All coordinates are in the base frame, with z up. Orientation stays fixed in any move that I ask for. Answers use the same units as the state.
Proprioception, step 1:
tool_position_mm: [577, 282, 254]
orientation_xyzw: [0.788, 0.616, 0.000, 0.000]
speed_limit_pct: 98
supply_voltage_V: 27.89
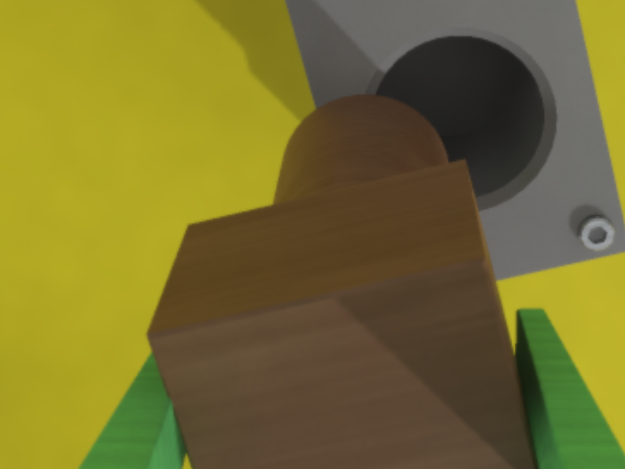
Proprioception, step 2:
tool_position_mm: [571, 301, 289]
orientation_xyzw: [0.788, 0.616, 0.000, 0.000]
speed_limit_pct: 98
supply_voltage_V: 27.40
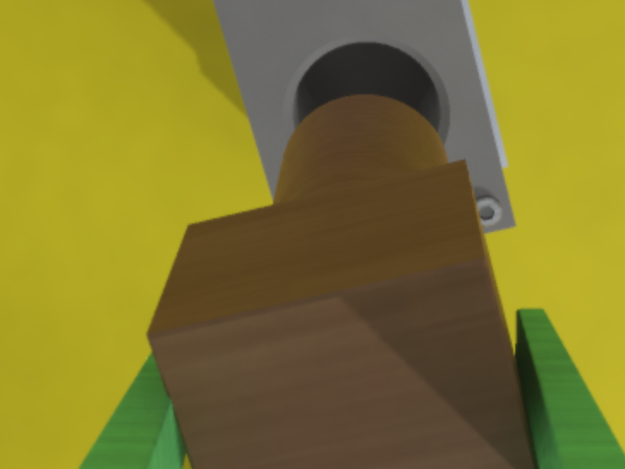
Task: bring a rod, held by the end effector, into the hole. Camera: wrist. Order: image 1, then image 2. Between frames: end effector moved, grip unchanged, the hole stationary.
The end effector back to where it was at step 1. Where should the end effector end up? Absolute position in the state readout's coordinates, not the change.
[577, 282, 254]
